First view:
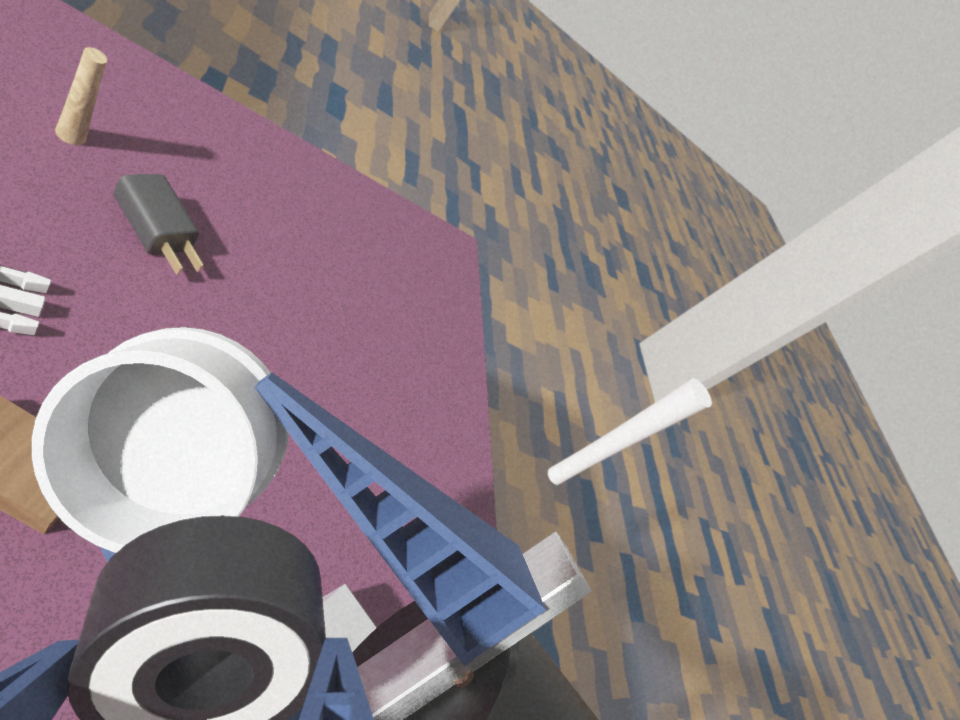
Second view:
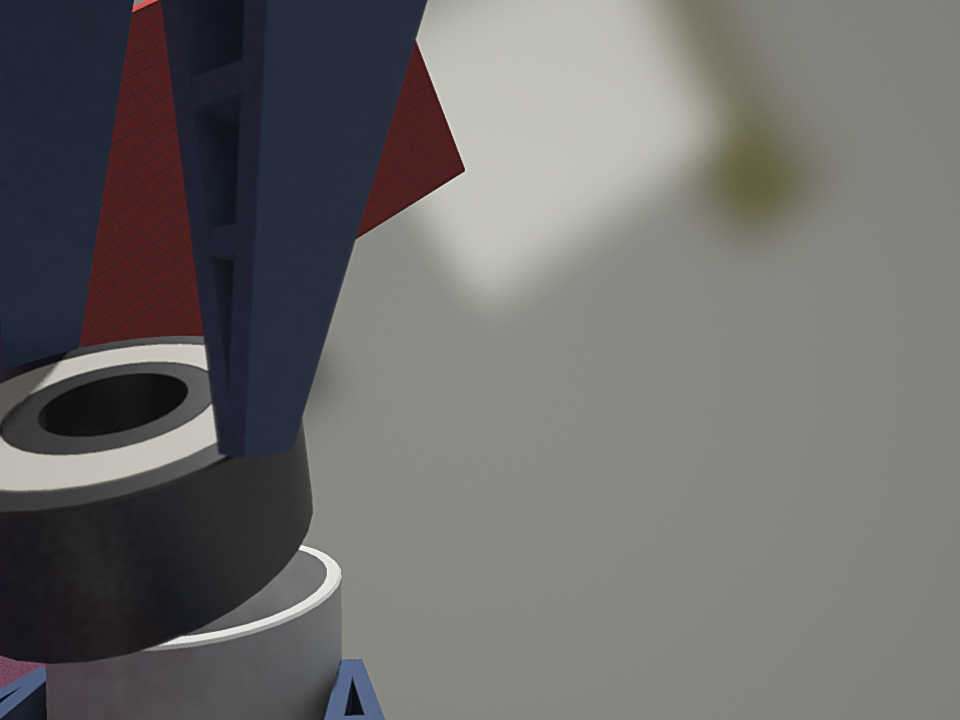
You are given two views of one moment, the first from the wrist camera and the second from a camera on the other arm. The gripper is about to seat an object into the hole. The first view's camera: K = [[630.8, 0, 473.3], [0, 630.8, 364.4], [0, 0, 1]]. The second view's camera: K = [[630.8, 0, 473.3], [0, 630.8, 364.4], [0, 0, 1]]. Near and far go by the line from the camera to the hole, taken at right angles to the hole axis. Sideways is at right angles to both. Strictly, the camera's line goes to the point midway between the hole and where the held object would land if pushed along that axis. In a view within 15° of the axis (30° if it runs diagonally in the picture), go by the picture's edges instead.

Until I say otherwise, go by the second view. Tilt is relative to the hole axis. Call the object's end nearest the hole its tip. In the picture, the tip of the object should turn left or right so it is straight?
left

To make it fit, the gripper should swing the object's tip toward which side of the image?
Left

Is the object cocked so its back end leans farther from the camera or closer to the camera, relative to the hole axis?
closer

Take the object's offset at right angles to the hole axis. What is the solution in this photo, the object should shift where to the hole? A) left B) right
B

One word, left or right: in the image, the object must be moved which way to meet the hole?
right

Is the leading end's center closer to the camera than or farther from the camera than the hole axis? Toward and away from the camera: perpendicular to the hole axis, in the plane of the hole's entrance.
closer

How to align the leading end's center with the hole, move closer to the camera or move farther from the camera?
farther

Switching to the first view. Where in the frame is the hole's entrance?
(145, 458)

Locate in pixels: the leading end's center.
(213, 595)

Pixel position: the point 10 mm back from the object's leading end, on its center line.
(208, 646)

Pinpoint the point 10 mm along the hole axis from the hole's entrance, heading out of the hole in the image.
(120, 477)

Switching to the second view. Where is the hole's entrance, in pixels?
(205, 582)

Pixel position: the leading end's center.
(149, 528)

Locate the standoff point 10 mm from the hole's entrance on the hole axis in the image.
(204, 516)

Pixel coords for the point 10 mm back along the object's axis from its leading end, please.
(129, 451)

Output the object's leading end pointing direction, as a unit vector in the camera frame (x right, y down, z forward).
[-0.01, 0.91, 0.42]

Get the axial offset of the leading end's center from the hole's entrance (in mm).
16

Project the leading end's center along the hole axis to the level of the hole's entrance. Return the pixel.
(152, 666)

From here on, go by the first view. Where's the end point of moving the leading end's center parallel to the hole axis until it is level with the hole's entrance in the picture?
(239, 551)

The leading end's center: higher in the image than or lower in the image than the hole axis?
lower
